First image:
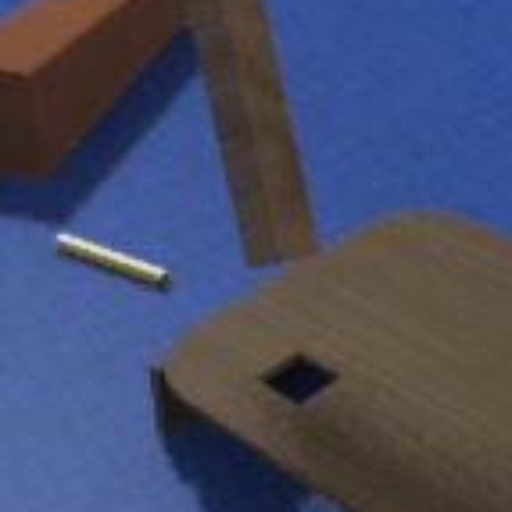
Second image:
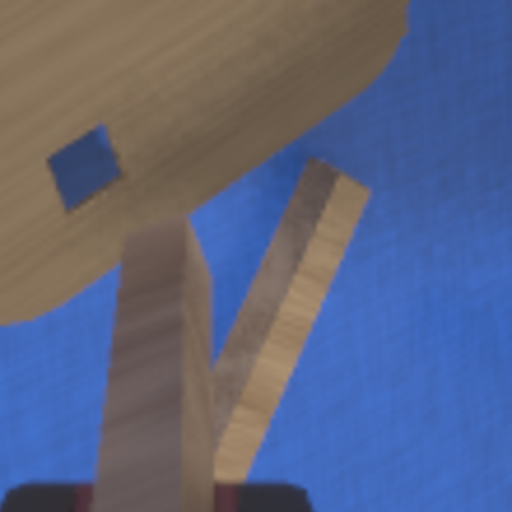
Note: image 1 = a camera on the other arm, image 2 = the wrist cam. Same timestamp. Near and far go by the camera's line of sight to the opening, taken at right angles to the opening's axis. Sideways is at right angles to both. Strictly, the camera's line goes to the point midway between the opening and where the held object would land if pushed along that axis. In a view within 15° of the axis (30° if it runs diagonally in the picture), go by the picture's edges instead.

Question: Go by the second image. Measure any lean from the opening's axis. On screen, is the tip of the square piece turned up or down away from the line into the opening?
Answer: up

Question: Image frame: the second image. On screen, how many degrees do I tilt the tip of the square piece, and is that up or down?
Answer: 20.6°, down

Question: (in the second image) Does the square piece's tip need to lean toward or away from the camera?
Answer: It needs to lean toward the camera.

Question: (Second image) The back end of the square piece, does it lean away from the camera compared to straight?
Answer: No
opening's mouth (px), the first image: [299, 377]
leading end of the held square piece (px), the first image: [284, 261]
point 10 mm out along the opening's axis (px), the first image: [296, 336]
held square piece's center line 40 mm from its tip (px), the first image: [235, 49]
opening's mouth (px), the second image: [87, 169]
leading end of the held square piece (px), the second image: [167, 253]
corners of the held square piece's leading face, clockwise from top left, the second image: [124, 234], [185, 210], [210, 272], [148, 296]
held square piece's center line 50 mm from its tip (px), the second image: [156, 478]
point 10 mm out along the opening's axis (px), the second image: [115, 194]
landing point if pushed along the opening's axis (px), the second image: [84, 178]
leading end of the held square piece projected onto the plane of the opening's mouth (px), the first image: [291, 377]
